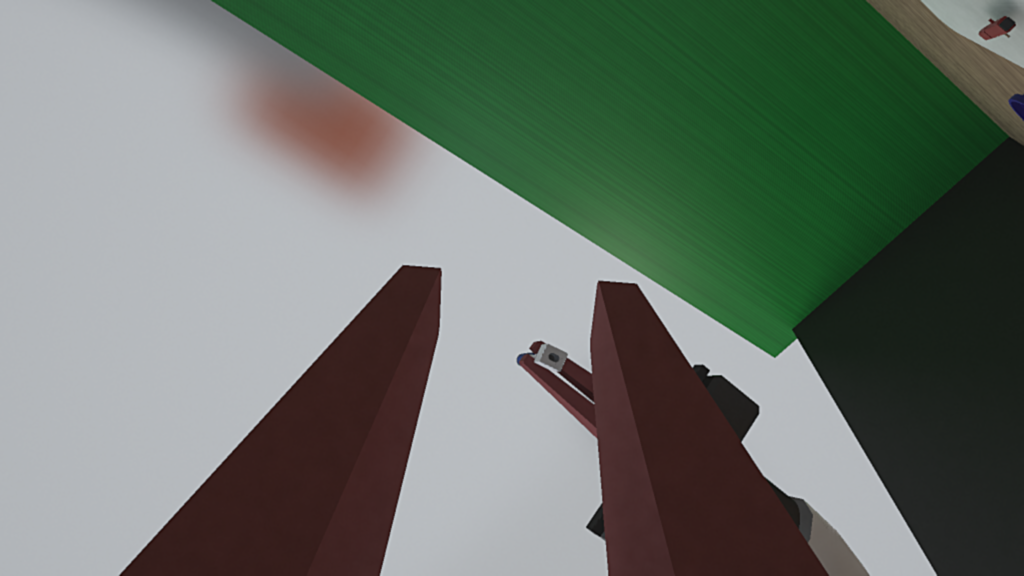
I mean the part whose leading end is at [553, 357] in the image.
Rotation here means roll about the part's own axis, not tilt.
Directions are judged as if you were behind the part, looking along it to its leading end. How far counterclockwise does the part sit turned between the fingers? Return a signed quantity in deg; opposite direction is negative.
-12

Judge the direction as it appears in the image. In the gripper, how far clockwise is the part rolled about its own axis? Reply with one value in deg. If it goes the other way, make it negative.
-12

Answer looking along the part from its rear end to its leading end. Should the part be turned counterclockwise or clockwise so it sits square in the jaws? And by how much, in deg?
Counterclockwise, 12°
